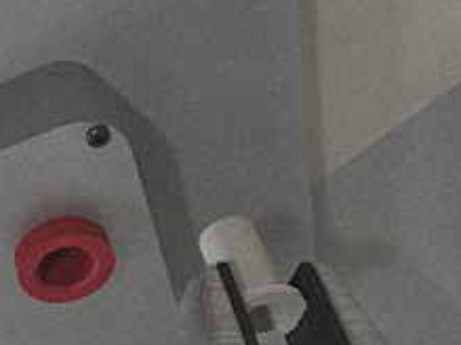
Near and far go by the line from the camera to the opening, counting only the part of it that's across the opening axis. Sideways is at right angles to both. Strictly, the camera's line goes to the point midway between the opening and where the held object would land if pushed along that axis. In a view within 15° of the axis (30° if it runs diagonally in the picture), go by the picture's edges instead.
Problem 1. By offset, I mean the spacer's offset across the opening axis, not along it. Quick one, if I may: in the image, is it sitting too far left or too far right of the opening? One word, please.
right
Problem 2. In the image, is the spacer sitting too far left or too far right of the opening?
Right
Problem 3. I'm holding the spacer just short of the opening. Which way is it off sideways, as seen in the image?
Right.
